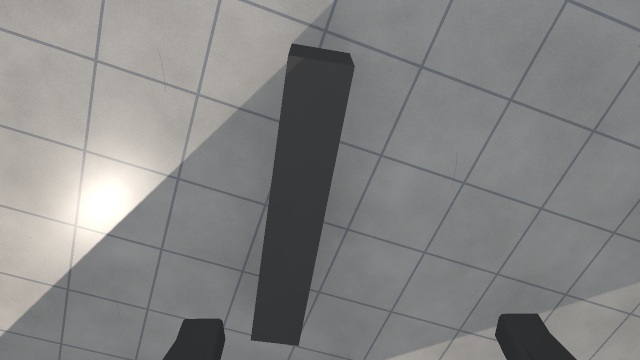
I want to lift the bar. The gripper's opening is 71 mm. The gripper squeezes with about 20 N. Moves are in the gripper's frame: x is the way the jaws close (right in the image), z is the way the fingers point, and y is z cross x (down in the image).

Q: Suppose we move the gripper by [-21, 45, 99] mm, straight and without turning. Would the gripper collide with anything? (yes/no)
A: no

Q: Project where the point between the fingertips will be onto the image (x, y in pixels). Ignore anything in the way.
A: [298, 247]
